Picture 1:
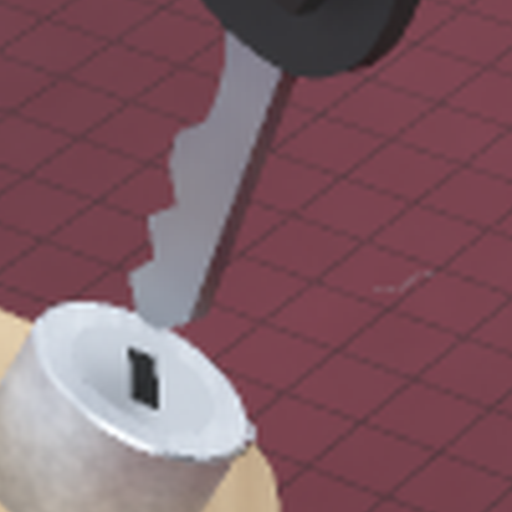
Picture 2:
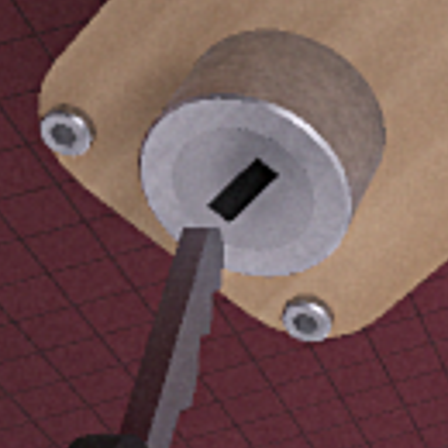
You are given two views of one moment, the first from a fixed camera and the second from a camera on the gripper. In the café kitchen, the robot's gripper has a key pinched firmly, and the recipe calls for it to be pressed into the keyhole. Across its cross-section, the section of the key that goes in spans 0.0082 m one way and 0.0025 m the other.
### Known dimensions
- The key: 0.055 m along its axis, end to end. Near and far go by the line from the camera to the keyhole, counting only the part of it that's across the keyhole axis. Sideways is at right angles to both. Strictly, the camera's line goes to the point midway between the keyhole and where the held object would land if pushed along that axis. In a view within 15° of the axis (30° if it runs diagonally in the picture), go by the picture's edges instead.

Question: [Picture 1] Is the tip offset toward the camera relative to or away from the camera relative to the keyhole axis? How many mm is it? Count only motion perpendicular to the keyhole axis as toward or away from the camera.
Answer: away, 4 mm

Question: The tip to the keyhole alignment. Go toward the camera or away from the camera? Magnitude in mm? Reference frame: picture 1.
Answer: toward, 4 mm

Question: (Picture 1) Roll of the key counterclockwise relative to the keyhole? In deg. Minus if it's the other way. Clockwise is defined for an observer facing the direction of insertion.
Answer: 42

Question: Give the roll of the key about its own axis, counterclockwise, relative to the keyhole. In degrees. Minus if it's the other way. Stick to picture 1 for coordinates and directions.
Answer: 42

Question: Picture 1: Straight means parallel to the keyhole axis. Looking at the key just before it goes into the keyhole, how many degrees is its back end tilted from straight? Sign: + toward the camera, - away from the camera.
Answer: +4°

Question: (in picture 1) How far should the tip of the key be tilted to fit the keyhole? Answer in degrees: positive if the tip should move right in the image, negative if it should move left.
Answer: -10°

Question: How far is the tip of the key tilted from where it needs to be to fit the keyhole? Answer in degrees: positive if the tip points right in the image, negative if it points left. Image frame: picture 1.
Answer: +10°
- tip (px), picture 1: [156, 320]
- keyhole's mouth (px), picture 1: [143, 378]
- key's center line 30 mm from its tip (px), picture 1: [259, 38]
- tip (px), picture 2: [209, 238]
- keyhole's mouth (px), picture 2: [243, 190]
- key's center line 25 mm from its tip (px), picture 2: [151, 439]
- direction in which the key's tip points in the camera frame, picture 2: [0.01, -0.63, 0.78]
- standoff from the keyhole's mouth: 4 mm
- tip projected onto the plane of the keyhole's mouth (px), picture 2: [222, 217]
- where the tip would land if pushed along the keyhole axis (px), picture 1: [137, 350]
